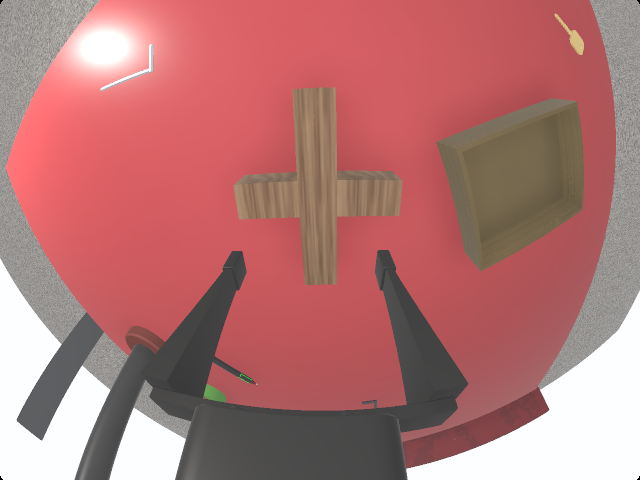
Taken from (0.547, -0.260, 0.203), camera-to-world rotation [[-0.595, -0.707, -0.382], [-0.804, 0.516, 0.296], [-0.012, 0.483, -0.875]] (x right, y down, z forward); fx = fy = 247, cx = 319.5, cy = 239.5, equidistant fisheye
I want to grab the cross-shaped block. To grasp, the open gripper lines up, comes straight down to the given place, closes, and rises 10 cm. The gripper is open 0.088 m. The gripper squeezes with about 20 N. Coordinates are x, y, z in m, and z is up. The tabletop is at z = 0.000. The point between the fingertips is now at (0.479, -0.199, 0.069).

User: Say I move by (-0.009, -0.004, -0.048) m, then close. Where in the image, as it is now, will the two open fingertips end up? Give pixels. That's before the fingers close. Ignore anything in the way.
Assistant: (271, 235) and (375, 234)

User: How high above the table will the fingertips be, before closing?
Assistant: 0.021 m

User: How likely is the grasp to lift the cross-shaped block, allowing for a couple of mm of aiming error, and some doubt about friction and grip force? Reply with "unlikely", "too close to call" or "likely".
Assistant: likely

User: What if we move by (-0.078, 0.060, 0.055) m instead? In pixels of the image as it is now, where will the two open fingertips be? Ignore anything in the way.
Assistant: (252, 401) and (364, 404)

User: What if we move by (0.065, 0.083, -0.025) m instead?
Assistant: (145, 239) and (231, 238)

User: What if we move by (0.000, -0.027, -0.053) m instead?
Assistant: (284, 210) and (391, 209)

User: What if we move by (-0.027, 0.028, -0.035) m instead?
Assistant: (255, 275) and (356, 275)

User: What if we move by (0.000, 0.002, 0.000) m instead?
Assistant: (243, 263) and (373, 263)

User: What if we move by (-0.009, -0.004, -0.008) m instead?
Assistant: (260, 262) and (385, 261)

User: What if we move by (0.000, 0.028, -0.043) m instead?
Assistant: (236, 250) and (337, 249)
